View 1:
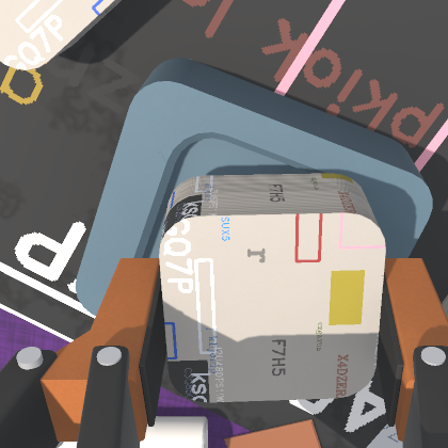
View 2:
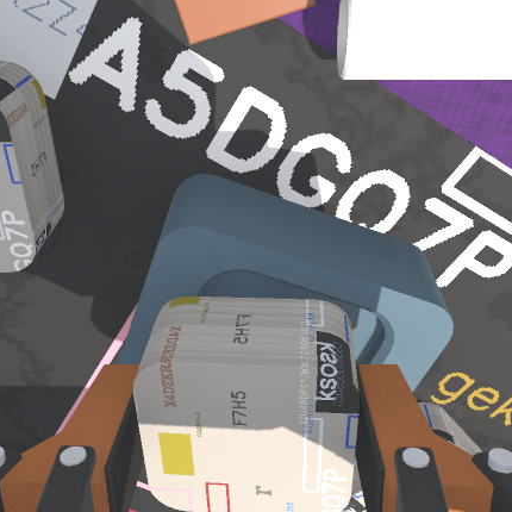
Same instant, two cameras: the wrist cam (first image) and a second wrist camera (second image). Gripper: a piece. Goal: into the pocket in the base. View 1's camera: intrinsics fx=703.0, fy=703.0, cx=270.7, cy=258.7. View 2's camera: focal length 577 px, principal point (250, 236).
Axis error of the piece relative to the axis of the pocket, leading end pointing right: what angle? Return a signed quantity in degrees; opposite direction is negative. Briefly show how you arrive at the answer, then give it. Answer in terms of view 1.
Leading end at (268, 264)
20 mm back along its center line: (272, 306)
If it were straight, that would be at (268, 304)
The difference has a component of 4.3 px right
At about 4.47 px/mm, that's 4.3 / 4.47 = 1.0 mm
Its back end leans asin(1.0 / 20) = 3° that way, so its leading end points left
So: -3
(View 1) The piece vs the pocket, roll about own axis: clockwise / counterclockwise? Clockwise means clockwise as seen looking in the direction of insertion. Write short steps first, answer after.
Across its leading end, its midline runs from (171, 267) to (363, 262)
Matched to the pocket, that would run from (176, 234) to (354, 292)
So it's rolled about 22° counterclockwise
So: counterclockwise
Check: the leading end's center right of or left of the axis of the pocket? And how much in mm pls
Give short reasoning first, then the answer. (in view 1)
Leading end at (268, 264), pocket at (247, 249)
Gap along the axis ≈ 5.1 mm
Pushed straight in, it lands at (267, 255)
Its miss has a component of 20.8 px right
Scale that way ≈ 3.93 px/mm
Offset = 20.8 / 3.93 = 5.3 mm
So: 5.3 mm right
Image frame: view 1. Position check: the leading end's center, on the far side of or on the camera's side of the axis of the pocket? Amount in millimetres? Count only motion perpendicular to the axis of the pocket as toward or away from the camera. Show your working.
View 1: leading end at (268, 264), pocket at (247, 249)
View 2: leading end at (254, 373), pocket at (274, 364)
Let g be the gap along the axis, d the offset away from view 1's camera, and s the offset to the right in view 1
s ≈ 5.3 mm
In view 1 it looks 3.4 mm out along the axis: 0.43 g + 0.9 d - 0.03 s = 3.4
In view 2 it looks 2.2 mm out along the axis: 0.68 g - 0.73 d - 0.02 s = 2.2
Solving: g = 5.0 mm, d = 1.5 mm
So: 1.5 mm to the far side
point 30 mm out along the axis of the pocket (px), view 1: (243, 309)
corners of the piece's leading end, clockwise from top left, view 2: (153, 294), (354, 300), (342, 442), (171, 434)
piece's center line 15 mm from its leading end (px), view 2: (249, 418)
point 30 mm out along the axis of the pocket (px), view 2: (275, 460)
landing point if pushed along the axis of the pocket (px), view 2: (254, 360)
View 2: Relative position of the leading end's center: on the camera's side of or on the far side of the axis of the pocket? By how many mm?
1.6 mm to the camera's side
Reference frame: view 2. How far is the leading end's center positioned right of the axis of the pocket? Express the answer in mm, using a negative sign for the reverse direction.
-5.3
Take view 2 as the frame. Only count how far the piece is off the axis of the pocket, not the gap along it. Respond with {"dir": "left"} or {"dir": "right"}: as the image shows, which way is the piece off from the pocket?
{"dir": "left"}
